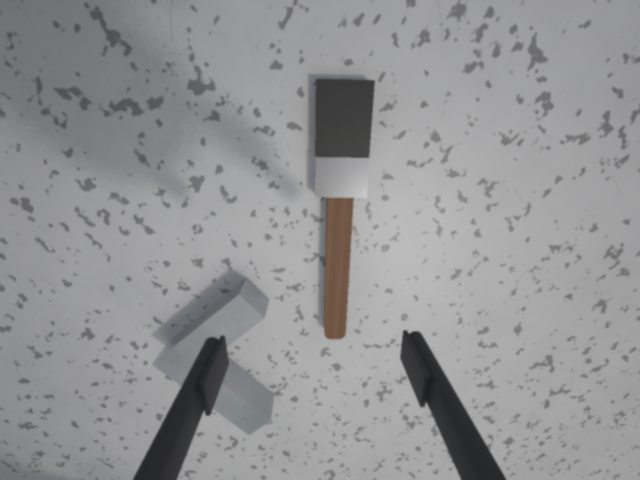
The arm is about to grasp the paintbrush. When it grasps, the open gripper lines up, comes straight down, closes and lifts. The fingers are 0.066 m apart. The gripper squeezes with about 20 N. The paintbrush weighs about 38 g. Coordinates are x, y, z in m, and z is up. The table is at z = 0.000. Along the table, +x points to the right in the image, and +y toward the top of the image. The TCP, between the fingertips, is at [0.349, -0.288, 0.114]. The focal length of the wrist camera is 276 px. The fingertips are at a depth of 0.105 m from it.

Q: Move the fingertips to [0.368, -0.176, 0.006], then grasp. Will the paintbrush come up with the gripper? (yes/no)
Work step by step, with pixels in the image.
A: Open fingertips: [287, 74] and [394, 74]
Their height above the table: 0.006 m
Way in: clear.
The fingers overlap it by 0.006 m from their tips.
Width at the pads: 0.034 m
Once gripped, the pads press on it head-on.
Weight: about 38 g
Center of mass: [339, 208], 0.079 m horizontally from the middle of where it's gripped
The pads can hold that.
Answer: yes
